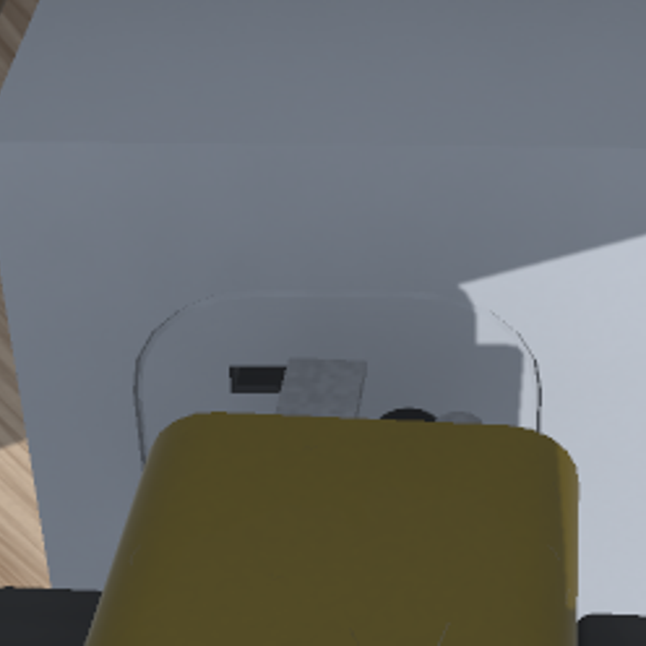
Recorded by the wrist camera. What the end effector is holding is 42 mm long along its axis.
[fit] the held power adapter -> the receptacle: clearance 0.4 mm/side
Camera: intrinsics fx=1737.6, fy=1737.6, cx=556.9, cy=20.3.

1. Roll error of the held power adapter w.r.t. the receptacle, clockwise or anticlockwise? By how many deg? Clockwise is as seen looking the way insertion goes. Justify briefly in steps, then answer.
Across its leading end, its midline runs from [293, 421] to [487, 430]
Matched to the receptacle, that would run from [293, 422] to [487, 430]
So it's rolled about 0°
=> 0°

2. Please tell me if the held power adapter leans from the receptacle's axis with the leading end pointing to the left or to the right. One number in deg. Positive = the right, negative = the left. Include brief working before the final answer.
Leading end at [390, 426]
20 mm back along its center line: [361, 606]
If it were straight, that would be at [378, 618]
The difference has a component of 17.5 px to the left
At about 13.52 px/mm, that's 17.5 / 13.52 = 1.3 mm
Its tail end leans asin(1.3 / 20) = 4° that way, so its leading end points to the right
=> 4

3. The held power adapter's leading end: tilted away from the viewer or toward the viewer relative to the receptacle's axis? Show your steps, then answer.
Leading end at [390, 426]
20 mm back along its center line: [361, 606]
If it were straight, that would be at [378, 618]
The difference has a component of 10.2 px toward the viewer
At about 9.18 px/mm, that's 10.2 / 9.18 = 1.1 mm
Its tail end leans asin(1.1 / 20) = 3° that way, so its leading end points away from the viewer
=> away

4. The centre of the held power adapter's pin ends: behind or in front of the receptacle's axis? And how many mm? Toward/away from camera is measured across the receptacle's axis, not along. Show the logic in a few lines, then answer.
Leading end at [390, 426], receptacle at [340, 434]
Gap along the axis ≈ 2.2 mm
Pushed straight in, it lands at [391, 407]
Its miss has a component of 30.3 px toward the viewer
Scale that way ≈ 8.6 px/mm
Offset = 30.3 / 8.6 = 3.5 mm
=> 3.5 mm in front
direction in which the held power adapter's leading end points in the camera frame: [0.02, -0.46, 0.89]
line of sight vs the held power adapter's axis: 41°
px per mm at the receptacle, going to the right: 11.7
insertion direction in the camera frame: [-0.04, -0.52, 0.86]
